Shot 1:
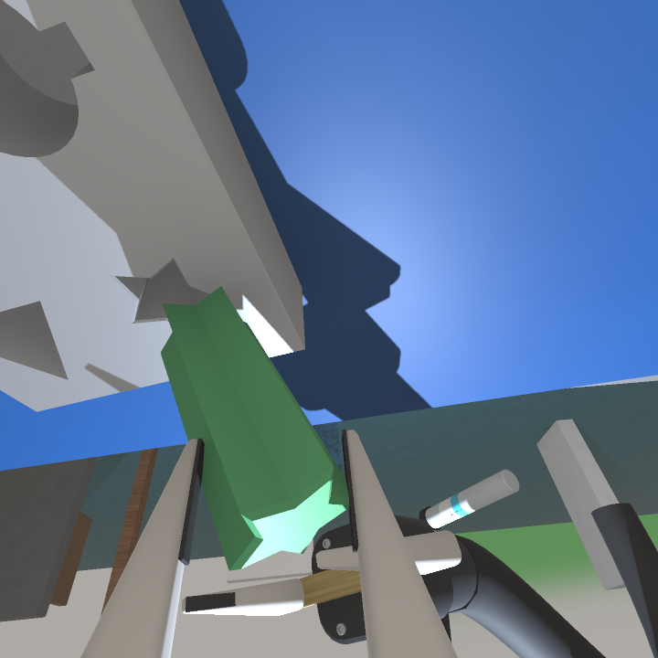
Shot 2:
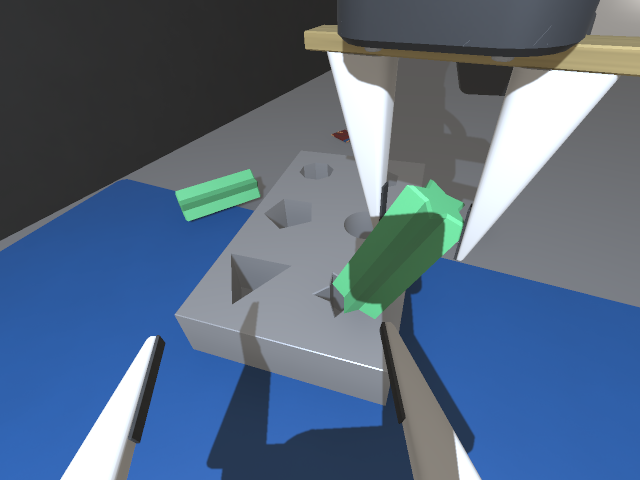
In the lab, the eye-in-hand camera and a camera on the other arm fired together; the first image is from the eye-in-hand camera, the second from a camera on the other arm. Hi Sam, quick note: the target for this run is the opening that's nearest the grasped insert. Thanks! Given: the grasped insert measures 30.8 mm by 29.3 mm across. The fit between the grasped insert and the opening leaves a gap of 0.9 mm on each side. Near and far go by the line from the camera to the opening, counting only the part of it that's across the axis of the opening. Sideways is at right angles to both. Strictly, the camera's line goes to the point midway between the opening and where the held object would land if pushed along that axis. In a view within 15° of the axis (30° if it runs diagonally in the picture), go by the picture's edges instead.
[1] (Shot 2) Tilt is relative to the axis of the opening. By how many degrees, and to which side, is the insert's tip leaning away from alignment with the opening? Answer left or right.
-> 25 degrees, left
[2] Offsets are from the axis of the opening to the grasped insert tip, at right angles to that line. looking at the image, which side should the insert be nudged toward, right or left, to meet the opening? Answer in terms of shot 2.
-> left
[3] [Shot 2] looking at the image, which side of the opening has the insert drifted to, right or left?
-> right
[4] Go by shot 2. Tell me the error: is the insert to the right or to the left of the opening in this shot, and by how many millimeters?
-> To the right, 8 millimeters
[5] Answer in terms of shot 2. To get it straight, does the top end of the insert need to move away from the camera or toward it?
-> Away
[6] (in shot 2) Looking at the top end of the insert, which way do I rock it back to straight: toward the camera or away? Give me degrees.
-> Away from the camera, 3°
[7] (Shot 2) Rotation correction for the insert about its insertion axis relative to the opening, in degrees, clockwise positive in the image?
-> -15
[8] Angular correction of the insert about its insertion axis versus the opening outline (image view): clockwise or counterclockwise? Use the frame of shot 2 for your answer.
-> counterclockwise
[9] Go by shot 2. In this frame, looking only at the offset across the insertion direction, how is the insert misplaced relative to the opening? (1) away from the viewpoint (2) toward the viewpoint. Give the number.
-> 2
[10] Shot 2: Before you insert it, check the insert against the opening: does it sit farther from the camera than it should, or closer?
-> Closer
